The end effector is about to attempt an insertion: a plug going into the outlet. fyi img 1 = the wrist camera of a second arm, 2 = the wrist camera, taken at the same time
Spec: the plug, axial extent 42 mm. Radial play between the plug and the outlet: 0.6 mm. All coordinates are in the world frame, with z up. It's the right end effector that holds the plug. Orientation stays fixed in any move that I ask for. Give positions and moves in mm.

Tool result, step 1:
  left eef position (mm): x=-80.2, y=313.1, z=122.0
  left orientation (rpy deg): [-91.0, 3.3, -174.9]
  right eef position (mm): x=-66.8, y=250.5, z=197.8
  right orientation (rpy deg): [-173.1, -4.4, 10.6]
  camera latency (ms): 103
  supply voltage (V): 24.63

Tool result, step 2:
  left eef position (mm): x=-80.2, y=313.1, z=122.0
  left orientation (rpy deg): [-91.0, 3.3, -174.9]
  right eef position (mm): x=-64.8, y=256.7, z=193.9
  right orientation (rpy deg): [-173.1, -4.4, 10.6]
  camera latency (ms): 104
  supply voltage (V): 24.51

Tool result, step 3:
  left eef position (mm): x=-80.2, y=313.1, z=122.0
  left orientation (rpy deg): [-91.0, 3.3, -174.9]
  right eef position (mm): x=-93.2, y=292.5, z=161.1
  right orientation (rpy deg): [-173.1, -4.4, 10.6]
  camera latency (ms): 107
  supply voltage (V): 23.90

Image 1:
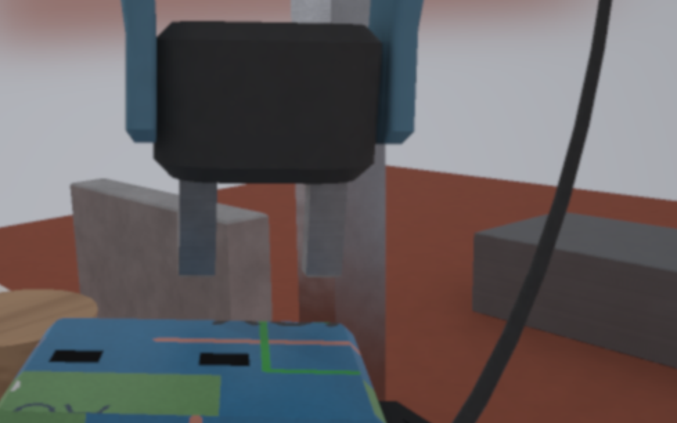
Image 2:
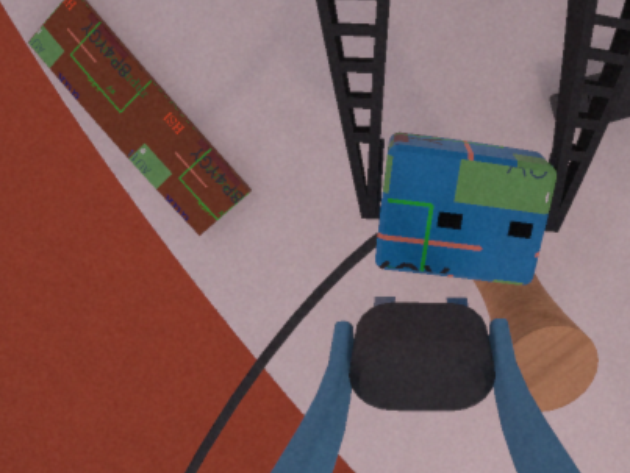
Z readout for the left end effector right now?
122.0
